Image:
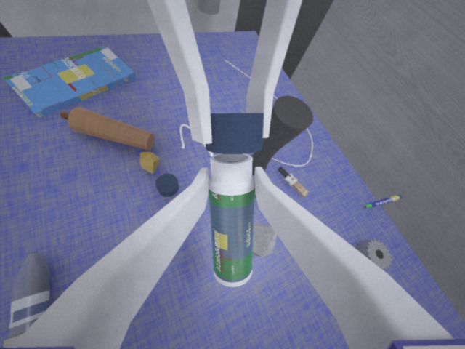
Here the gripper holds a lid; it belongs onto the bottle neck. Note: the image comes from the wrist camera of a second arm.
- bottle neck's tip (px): (231, 157)
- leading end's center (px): (234, 148)
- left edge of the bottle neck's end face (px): (211, 157)
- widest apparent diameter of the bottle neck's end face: 40 px
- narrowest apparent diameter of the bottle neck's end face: 10 px
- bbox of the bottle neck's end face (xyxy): [211, 152, 251, 162]
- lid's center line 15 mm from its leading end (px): (233, 116)
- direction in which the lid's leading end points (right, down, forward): [0.01, 0.94, 0.33]
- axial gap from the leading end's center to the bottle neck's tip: 7.1 mm
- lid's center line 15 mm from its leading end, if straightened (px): (233, 116)

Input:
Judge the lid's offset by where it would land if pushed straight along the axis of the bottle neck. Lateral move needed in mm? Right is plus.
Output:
-1.5 mm

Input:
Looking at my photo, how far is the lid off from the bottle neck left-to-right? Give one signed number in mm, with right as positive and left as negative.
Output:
+1.5 mm

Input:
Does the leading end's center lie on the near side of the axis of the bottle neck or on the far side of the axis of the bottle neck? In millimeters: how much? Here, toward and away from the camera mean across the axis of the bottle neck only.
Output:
Unclear from this view: somewhere between 20.0 mm to the near side and 9.0 mm to the near side. A closer look or another angle would help.

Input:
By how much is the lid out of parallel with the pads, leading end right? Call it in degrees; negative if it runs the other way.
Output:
0
